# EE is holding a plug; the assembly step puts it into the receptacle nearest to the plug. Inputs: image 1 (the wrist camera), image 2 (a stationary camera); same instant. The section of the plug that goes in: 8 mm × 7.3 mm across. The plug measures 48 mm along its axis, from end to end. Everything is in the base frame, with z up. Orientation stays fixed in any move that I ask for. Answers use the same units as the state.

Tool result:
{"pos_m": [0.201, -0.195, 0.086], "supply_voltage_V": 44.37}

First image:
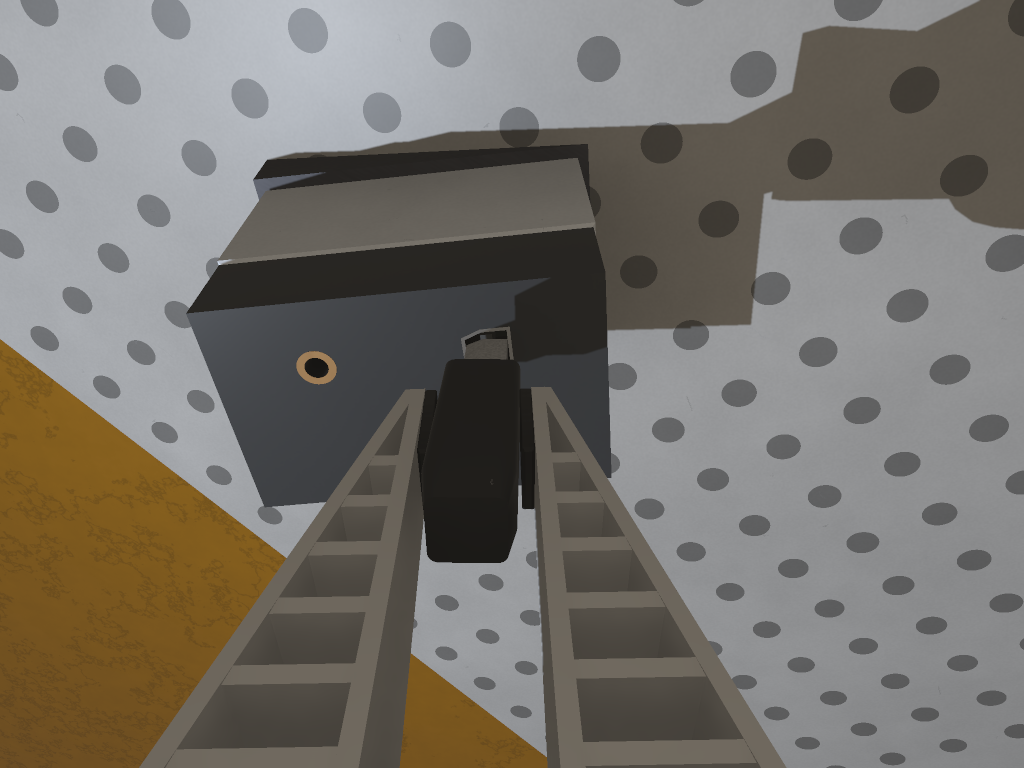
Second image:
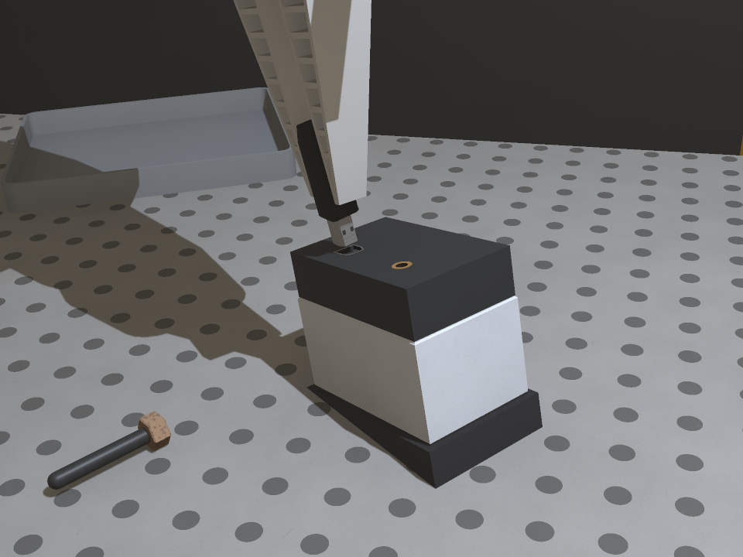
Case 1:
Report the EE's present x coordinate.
0.201
